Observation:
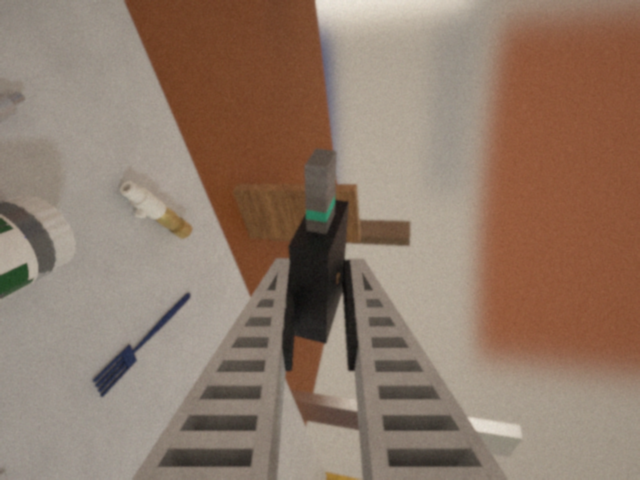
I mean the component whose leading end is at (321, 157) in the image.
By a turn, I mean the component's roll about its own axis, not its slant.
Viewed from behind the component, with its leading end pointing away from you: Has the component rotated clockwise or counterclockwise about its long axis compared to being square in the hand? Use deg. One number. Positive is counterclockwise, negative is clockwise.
16
